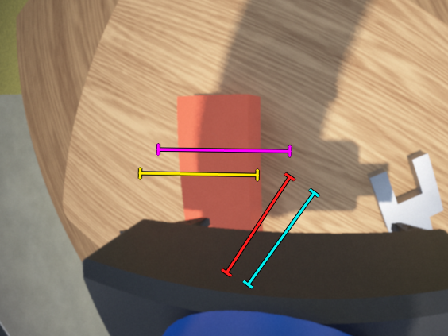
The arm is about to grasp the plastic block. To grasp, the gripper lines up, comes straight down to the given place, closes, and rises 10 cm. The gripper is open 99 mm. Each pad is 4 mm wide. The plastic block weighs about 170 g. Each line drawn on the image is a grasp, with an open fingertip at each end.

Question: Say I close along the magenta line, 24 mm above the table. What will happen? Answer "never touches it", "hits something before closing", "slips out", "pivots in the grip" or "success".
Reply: success
